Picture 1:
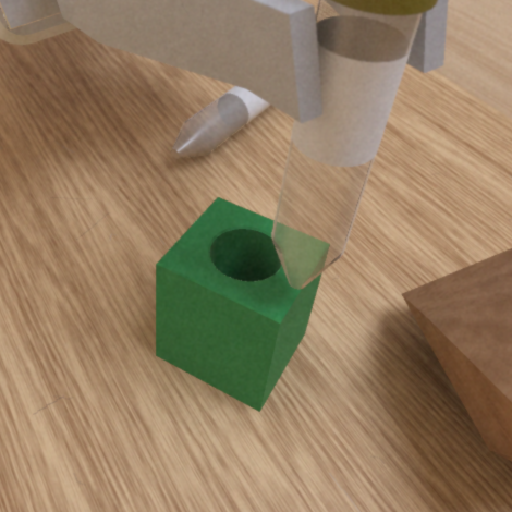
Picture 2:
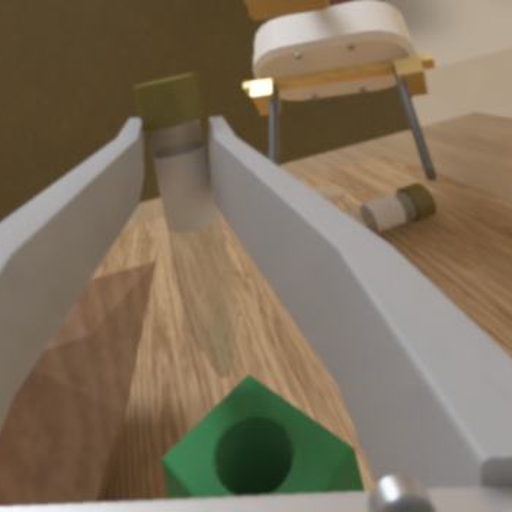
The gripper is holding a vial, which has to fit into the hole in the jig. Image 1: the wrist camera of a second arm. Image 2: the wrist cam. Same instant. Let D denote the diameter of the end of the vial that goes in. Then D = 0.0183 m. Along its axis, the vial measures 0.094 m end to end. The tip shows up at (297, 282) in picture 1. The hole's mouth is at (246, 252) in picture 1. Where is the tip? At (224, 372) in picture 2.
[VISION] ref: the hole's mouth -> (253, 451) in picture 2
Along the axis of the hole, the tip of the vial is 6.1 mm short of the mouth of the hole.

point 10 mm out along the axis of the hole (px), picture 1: (250, 227)
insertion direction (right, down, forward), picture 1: [-0.07, 0.73, 0.68]
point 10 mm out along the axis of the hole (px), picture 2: (244, 410)
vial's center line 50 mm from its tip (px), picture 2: (190, 208)
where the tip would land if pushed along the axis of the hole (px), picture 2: (228, 393)
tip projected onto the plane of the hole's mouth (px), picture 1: (293, 297)

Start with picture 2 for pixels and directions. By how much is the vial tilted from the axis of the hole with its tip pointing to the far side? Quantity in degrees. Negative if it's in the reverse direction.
-1.0

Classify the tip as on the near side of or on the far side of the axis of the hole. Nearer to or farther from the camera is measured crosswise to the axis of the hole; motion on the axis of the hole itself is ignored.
far side

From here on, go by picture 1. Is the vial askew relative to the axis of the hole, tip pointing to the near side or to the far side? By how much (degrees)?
far side, 0.8°

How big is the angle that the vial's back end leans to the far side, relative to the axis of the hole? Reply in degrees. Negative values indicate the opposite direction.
-0.8
